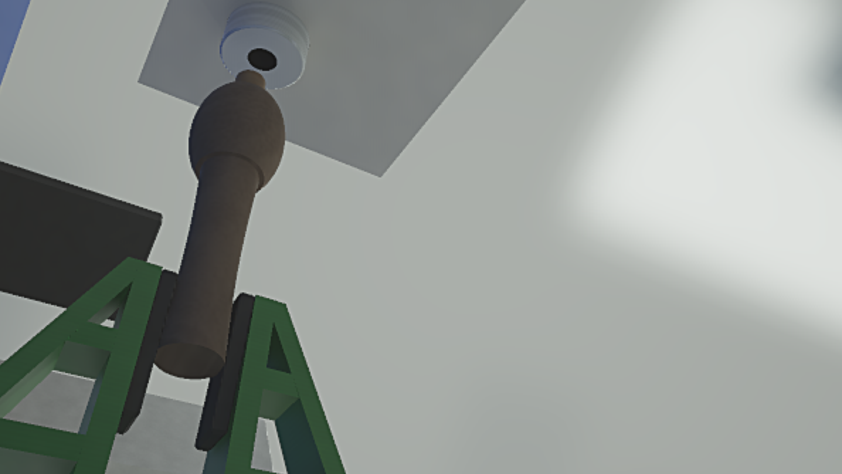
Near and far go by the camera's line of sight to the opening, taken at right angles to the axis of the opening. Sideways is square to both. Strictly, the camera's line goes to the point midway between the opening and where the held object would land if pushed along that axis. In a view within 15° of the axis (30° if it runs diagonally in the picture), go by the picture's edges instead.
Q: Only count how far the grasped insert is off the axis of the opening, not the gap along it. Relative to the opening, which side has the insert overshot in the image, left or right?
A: Left
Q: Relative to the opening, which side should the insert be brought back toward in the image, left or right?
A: Right
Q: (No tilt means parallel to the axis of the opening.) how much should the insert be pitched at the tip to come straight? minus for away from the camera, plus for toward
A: +5°
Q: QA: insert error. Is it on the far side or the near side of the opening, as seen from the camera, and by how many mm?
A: Near side, 1.1 mm
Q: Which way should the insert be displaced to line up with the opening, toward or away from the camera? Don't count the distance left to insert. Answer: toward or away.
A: away
